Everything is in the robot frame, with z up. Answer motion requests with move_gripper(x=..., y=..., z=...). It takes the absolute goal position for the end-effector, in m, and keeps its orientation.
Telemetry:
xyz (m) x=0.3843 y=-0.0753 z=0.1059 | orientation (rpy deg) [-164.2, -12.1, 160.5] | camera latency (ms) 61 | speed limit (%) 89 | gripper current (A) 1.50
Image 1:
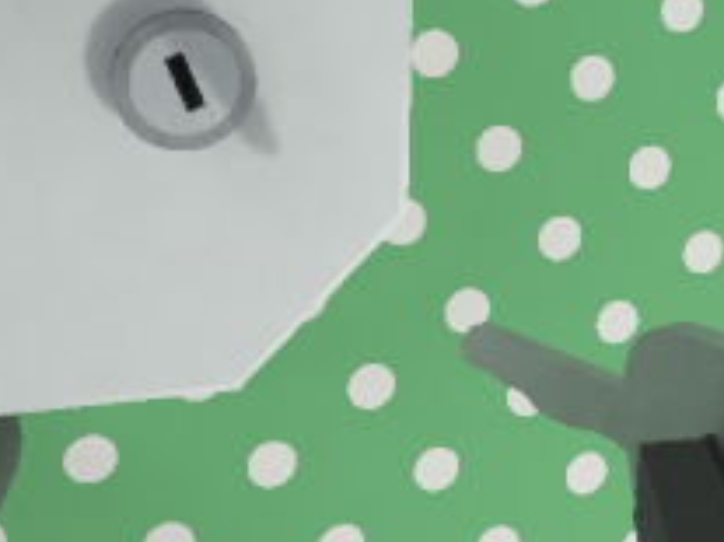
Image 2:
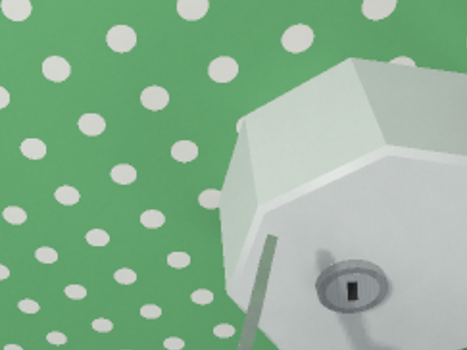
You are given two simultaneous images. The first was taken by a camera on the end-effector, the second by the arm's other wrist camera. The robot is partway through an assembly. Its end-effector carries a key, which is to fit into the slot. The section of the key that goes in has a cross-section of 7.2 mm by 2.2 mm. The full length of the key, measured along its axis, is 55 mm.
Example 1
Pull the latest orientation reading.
[-164.2, -12.1, 160.5]
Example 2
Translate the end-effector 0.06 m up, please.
move_gripper(x=0.3843, y=-0.0753, z=0.1659)
